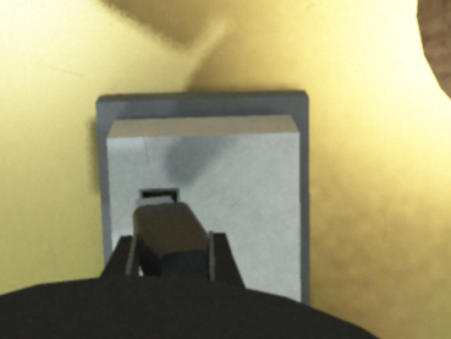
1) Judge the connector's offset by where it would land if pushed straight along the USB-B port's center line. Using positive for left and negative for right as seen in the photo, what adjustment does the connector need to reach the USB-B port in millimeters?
-1.4 mm

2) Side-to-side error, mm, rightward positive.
-1.4 mm

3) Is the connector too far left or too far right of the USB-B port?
left

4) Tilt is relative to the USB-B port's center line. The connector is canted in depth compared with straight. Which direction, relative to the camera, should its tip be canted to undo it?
Toward the camera

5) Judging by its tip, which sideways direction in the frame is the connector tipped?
Left

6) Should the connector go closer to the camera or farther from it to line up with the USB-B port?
Farther
